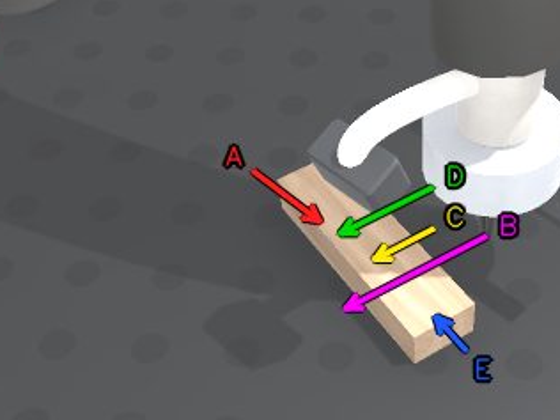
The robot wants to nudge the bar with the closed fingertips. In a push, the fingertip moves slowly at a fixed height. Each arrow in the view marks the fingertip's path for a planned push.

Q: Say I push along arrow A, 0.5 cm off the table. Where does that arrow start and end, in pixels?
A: From [254, 171] to [319, 220]

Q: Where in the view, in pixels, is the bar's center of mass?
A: [371, 252]

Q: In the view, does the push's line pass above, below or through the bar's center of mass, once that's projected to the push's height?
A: Through it

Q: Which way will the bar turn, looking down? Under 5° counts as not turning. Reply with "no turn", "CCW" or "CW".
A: no turn
